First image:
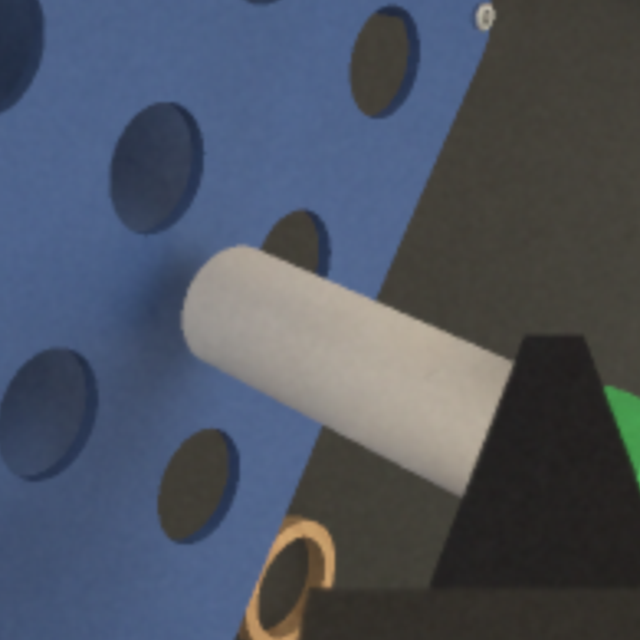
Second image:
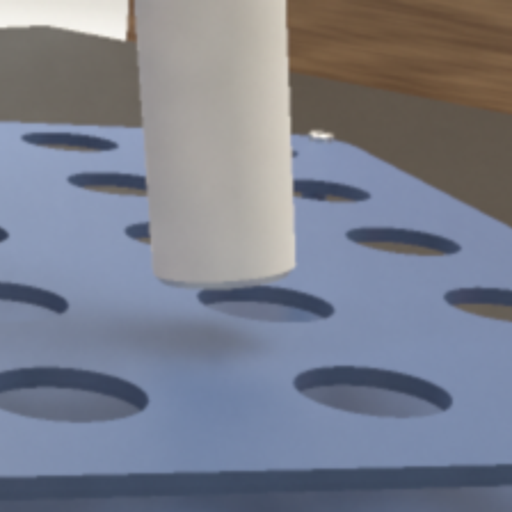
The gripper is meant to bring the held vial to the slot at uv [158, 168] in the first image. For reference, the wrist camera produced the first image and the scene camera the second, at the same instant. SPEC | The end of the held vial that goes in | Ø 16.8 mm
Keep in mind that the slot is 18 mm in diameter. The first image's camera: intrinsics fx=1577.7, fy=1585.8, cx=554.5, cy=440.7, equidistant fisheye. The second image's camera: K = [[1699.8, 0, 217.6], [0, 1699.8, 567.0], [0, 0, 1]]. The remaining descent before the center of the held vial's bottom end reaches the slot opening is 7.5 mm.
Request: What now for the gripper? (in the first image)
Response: Swing the held vial's tail end 6° toward the top of the picture and 8° further from the camera, pivoting on its tip. Shift the held vial 14.9 mm toward the top of the picture and 12.6 mm nearer to the camera. Then push it straight in.
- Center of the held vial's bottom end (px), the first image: (226, 303)
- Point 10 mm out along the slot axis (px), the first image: (212, 182)
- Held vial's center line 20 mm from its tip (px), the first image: (323, 350)
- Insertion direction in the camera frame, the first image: [-0.85, -0.27, 0.45]
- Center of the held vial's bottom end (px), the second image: (224, 276)
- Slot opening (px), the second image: (265, 302)
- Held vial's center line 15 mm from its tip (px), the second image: (217, 146)
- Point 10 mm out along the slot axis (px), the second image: (274, 226)
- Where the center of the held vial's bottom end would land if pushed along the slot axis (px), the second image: (218, 338)
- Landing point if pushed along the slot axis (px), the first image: (187, 291)
